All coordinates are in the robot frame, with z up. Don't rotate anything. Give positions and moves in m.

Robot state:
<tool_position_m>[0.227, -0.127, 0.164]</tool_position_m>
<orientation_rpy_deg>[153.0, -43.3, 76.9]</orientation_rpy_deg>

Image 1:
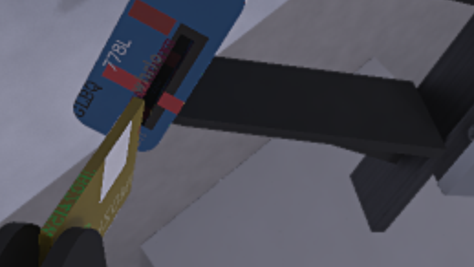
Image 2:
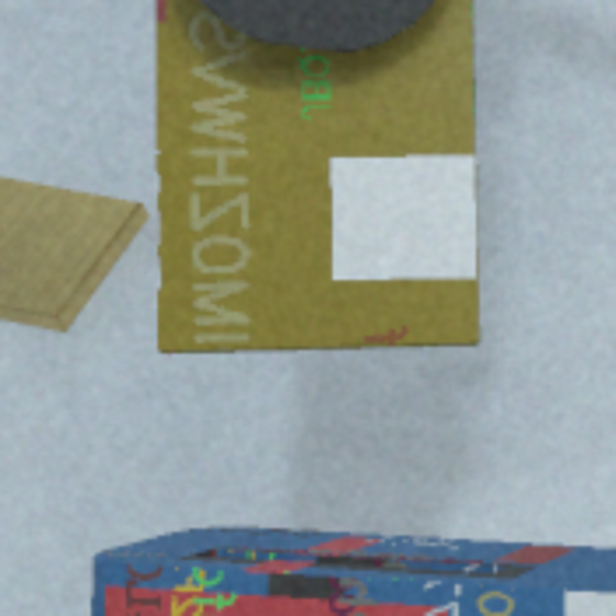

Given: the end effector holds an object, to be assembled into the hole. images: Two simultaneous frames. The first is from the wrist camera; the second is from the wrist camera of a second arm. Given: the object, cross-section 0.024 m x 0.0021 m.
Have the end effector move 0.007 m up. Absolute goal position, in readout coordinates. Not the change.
[0.227, -0.127, 0.171]
